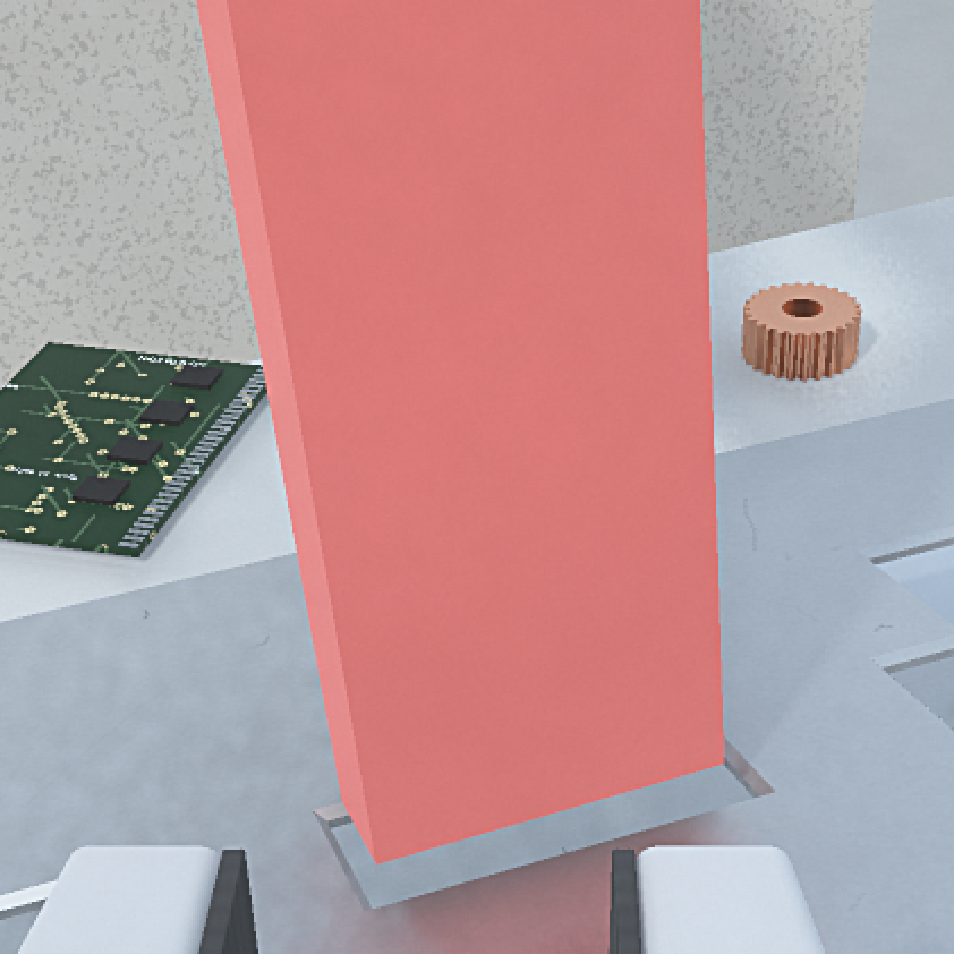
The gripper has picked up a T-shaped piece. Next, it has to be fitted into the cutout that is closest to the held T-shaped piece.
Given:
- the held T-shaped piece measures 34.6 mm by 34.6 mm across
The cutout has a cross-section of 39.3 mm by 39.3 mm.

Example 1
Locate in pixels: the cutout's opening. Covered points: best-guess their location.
(501, 745)
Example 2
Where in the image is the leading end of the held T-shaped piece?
(492, 726)
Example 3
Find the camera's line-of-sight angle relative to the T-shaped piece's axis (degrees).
59 deg
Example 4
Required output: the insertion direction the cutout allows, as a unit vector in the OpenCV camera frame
[0.08, 0.82, 0.57]
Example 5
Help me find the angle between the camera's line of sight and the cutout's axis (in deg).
58 deg
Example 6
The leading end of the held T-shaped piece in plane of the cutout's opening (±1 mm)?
no
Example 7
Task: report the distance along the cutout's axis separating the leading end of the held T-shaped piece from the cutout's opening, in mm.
3.7 mm
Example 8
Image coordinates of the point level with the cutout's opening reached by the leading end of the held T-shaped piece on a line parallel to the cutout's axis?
(495, 757)
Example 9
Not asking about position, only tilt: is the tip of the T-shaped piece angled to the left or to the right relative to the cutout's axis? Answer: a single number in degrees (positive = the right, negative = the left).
0
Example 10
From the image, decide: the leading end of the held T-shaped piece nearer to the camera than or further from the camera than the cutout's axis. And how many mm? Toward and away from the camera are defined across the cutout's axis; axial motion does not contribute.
nearer, 2.2 mm
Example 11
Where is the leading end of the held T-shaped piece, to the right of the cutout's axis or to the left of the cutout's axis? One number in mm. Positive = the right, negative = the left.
-0.7
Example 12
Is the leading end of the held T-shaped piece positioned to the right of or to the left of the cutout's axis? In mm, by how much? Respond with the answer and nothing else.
left, 0.7 mm
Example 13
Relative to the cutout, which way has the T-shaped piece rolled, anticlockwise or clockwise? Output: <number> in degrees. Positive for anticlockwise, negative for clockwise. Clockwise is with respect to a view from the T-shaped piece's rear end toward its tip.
0
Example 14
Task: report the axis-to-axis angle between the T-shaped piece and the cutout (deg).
0 deg
